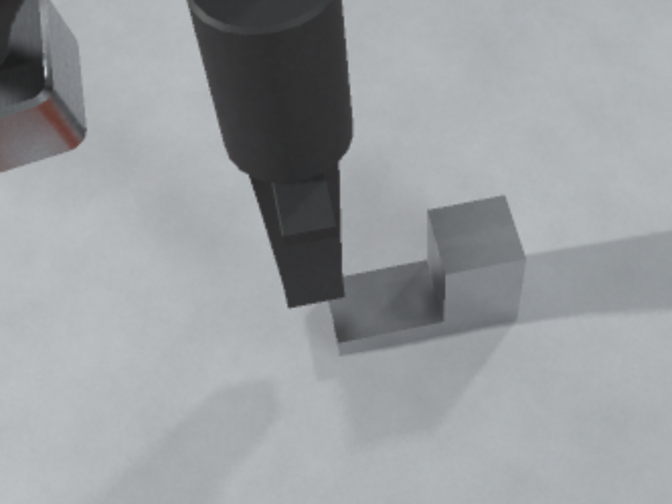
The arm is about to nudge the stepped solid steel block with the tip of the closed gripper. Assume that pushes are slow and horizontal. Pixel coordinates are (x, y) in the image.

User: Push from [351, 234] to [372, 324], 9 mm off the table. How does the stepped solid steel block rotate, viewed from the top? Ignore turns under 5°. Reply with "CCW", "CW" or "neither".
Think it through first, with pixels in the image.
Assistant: In the image, it goes mostly down.
The center of mass is at [450, 277]. Projected to the push's height, it's at [450, 290].
The push's line passes left of the center of mass.
Pushing down, left of the center of mass, turns it counterclockwise.
Answer: CCW
